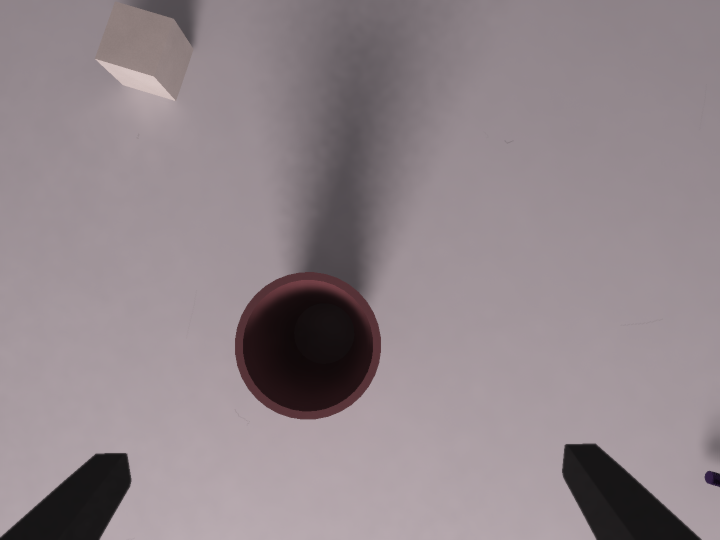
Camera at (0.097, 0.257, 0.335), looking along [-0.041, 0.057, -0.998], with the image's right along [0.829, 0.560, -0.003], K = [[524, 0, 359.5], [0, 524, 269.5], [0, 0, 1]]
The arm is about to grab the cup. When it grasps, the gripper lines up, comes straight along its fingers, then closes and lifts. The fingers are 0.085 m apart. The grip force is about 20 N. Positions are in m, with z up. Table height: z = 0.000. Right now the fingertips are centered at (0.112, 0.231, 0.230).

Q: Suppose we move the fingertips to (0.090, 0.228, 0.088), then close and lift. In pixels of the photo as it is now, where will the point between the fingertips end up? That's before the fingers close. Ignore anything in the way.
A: (314, 351)

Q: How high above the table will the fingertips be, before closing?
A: 0.088 m

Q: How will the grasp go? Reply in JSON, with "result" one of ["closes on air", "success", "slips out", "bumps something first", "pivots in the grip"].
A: {"result": "success"}

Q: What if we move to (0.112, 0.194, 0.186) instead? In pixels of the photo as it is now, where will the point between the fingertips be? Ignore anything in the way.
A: (277, 526)

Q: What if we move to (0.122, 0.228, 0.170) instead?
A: (374, 431)
